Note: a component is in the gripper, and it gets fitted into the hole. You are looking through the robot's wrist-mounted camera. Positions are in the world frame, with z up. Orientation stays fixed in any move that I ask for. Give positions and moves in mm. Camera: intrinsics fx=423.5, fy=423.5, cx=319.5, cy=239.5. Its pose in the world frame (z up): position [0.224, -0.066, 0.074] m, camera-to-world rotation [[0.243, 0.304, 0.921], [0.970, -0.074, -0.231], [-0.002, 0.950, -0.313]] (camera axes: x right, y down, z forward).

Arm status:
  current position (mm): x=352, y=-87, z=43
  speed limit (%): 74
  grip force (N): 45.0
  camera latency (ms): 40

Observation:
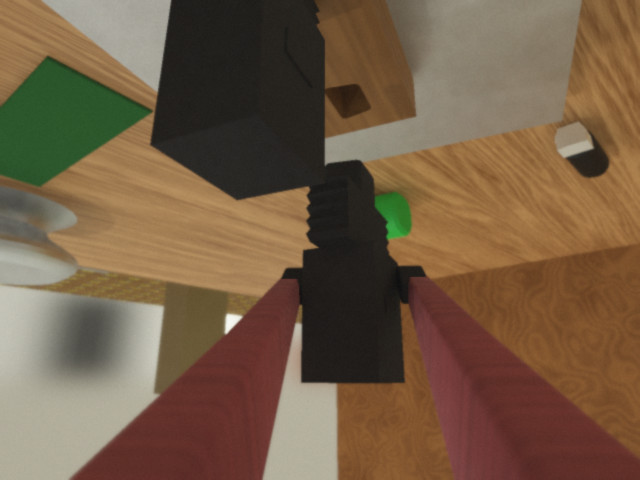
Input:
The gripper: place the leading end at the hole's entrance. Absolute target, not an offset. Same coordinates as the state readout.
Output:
x=352, y=-87, z=16

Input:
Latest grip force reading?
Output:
45.0 N
